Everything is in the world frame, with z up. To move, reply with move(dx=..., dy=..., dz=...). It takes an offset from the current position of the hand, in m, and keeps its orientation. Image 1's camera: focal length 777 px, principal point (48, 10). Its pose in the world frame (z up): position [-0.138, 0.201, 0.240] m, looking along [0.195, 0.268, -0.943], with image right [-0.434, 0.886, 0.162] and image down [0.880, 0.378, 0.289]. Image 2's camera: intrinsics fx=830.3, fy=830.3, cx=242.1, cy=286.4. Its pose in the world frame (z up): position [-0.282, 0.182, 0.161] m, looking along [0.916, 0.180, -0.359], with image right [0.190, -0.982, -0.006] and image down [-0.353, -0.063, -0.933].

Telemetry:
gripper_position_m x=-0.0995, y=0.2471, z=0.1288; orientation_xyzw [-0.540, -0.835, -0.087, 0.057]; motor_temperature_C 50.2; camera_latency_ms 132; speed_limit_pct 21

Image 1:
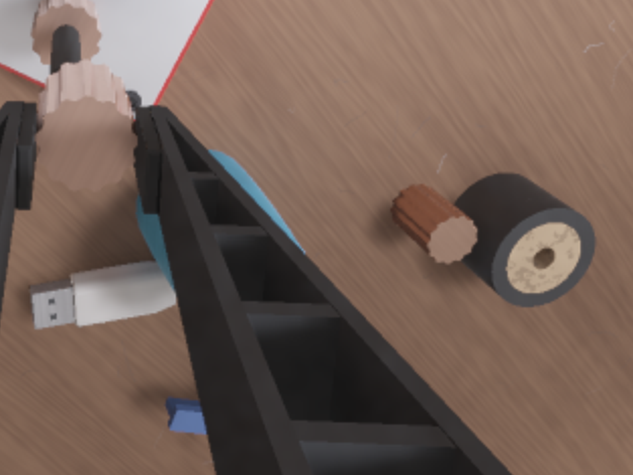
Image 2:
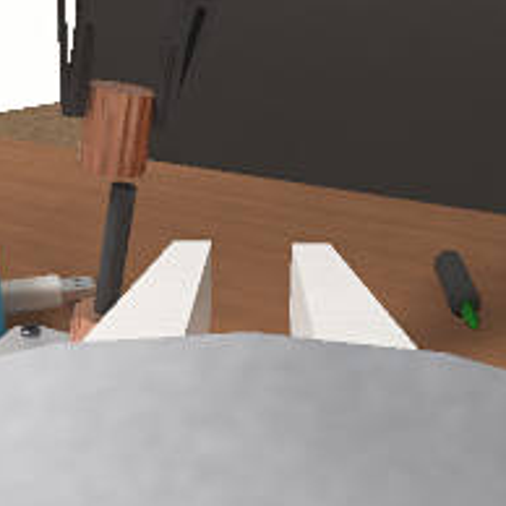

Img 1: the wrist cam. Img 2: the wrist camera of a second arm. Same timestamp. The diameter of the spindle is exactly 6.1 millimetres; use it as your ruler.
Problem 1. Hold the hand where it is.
move(dx=0.0000, dy=0.0000, dz=0.0000)
